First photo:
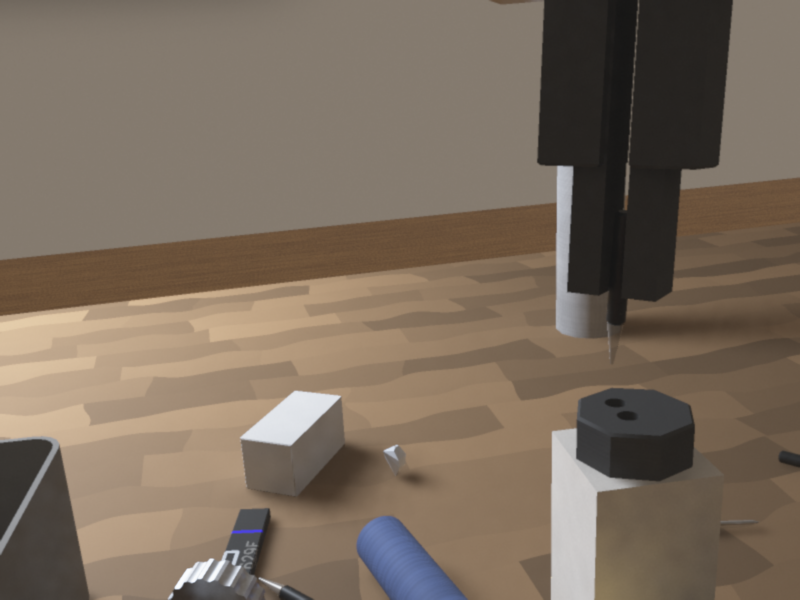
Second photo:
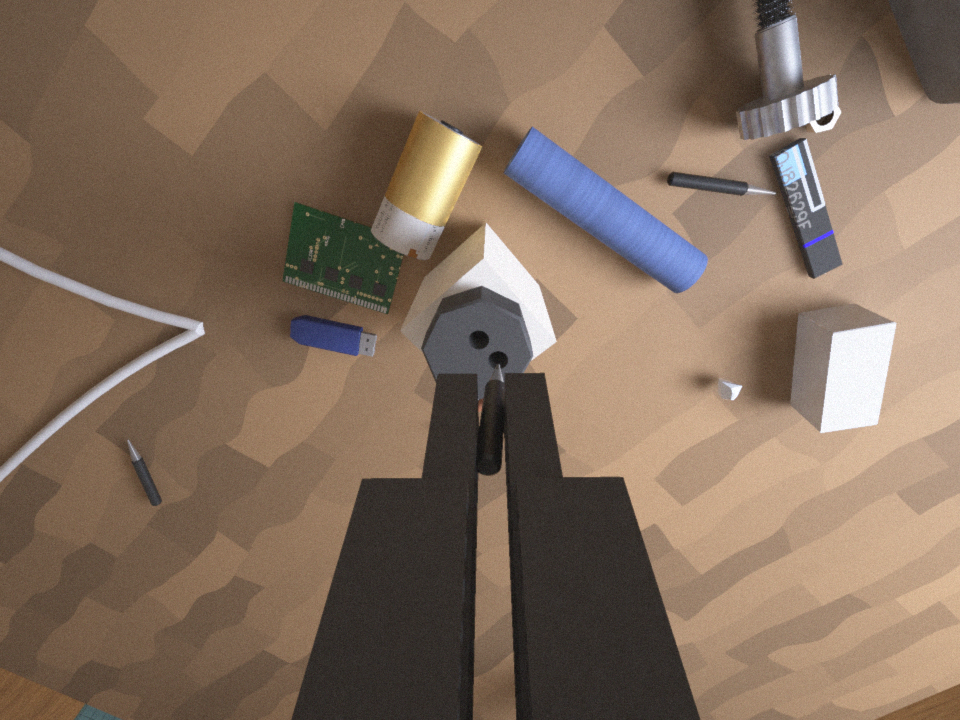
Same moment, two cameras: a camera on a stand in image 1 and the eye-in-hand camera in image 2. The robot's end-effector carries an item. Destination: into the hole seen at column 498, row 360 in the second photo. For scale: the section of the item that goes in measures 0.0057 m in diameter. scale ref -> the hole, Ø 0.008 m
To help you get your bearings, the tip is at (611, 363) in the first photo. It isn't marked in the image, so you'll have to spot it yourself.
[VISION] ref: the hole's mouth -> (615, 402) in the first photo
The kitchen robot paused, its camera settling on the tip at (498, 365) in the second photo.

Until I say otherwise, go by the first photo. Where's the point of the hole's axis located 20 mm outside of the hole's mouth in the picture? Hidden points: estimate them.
(616, 353)

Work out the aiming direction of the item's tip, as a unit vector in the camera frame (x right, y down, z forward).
[0.00, 0.94, 0.33]

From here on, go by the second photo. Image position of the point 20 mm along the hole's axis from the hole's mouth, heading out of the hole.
(498, 384)

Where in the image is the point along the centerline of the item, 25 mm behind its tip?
(494, 401)

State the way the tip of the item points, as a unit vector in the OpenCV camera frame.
[0.07, -0.44, 0.90]

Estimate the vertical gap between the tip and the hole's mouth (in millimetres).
18.5 mm

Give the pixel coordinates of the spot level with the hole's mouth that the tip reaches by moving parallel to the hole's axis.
(497, 344)

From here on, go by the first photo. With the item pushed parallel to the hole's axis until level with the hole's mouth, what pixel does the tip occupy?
(610, 410)

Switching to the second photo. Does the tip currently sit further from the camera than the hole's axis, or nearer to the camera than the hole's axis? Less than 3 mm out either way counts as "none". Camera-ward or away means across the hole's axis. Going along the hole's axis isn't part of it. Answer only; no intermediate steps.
nearer

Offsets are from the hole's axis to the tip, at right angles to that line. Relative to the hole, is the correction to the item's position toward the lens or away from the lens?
Away from the lens

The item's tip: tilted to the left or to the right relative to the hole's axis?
right

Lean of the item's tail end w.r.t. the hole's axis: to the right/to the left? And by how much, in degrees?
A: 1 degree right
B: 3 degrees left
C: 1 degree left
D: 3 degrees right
B
